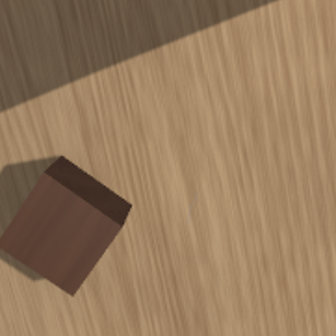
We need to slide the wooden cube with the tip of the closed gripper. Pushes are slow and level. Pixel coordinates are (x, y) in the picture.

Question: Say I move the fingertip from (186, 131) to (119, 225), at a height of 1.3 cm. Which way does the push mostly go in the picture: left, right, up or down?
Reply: down

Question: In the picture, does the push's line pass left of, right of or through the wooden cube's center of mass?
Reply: Right of it

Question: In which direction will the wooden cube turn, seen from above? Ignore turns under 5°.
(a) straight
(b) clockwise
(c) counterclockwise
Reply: b
